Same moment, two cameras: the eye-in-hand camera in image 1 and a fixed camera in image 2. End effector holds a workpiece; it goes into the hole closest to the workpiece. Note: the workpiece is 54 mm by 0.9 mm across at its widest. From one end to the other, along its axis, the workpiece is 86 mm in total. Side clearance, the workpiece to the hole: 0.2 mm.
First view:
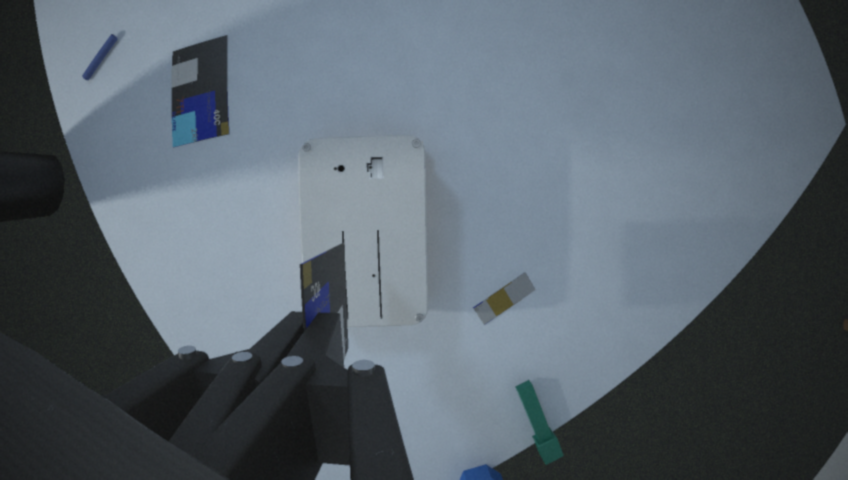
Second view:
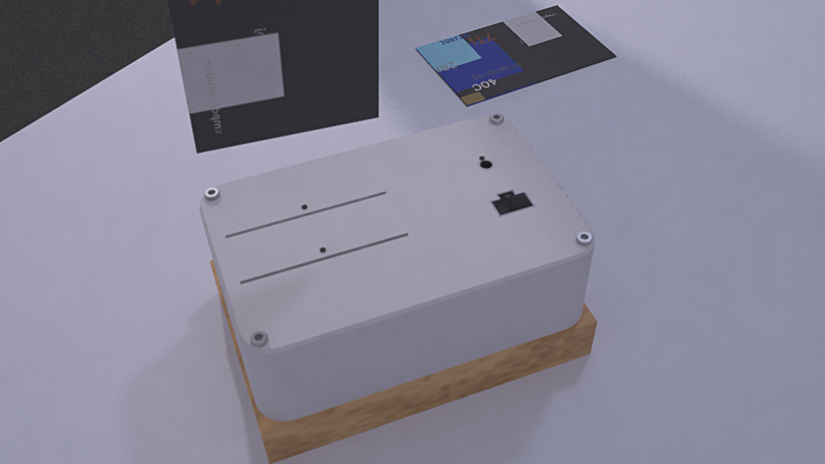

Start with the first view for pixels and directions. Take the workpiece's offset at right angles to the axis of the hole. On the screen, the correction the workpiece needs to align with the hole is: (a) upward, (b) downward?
(a) upward
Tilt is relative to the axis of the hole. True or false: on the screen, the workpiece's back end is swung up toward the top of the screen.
True
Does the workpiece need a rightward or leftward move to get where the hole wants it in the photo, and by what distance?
Leftward, 5 mm
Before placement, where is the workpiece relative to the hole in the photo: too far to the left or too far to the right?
It's too far to the right.
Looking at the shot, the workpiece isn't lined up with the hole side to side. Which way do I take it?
Left
